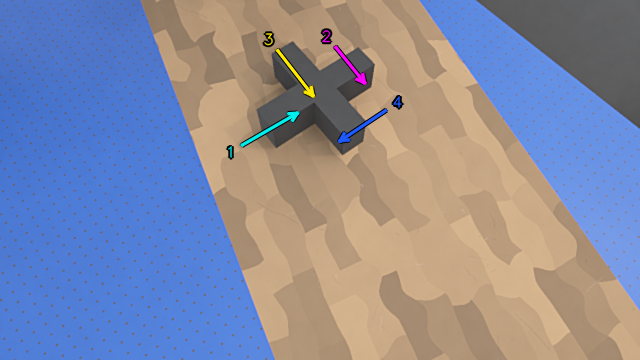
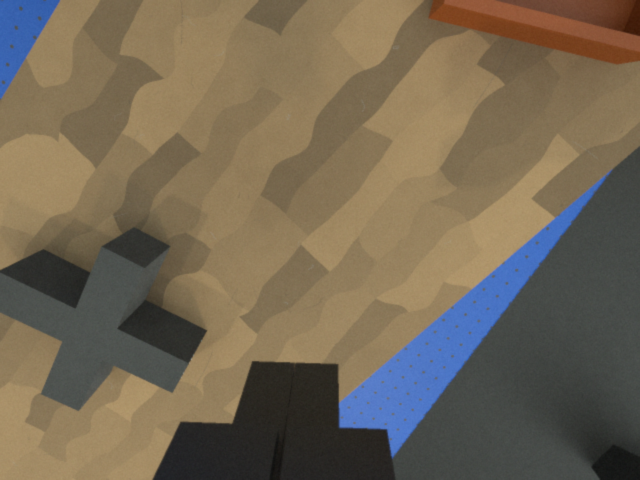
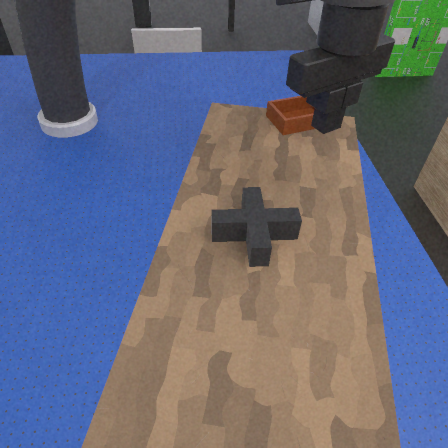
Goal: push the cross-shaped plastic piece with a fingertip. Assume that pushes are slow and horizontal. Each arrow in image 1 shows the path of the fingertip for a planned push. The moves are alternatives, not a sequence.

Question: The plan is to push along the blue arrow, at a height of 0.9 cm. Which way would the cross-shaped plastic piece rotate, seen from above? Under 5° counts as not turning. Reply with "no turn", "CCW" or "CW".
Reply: CW

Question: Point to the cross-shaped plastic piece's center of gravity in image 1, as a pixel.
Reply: [317, 97]

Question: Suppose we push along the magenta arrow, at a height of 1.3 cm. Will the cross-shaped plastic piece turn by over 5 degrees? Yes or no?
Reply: Yes
